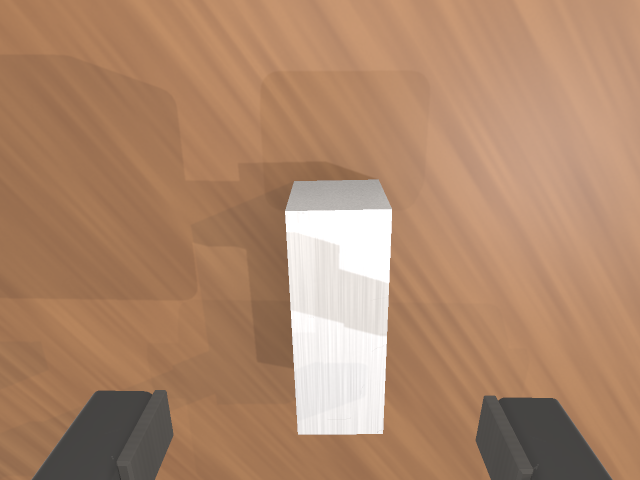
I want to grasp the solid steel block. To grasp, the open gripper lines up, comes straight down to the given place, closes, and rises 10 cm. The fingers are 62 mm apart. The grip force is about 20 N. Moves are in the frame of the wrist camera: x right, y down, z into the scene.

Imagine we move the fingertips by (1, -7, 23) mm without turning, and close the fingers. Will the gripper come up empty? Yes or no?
Yes
